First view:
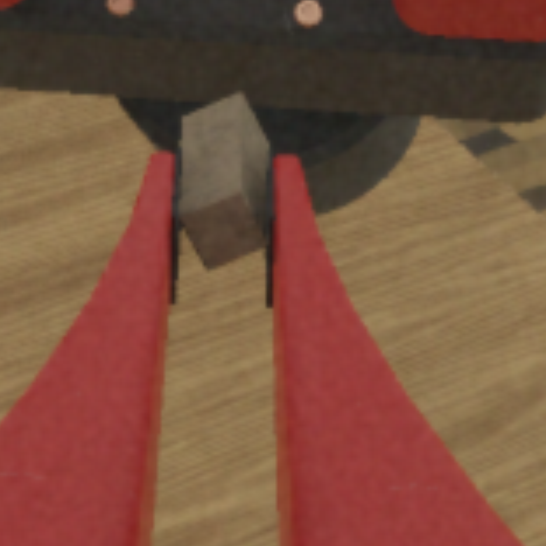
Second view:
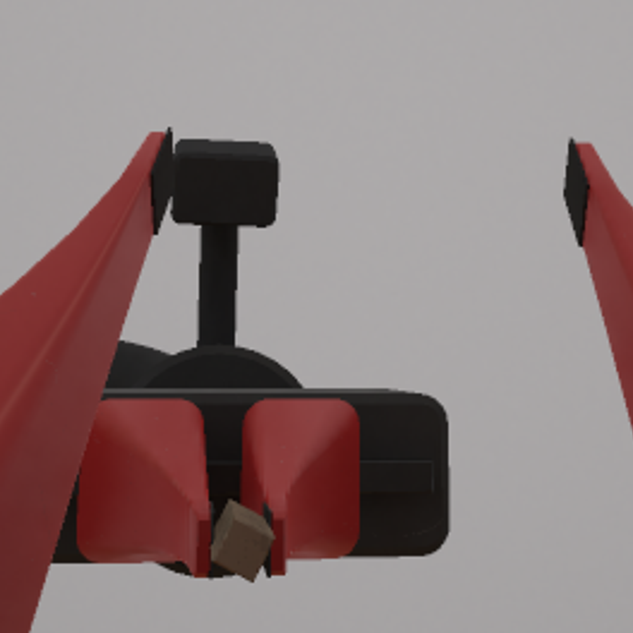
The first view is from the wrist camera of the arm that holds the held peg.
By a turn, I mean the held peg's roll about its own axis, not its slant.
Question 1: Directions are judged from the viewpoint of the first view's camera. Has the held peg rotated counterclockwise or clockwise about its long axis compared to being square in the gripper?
counterclockwise

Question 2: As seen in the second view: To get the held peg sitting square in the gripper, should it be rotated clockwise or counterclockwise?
counterclockwise

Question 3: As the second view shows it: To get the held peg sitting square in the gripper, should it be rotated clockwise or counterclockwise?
counterclockwise
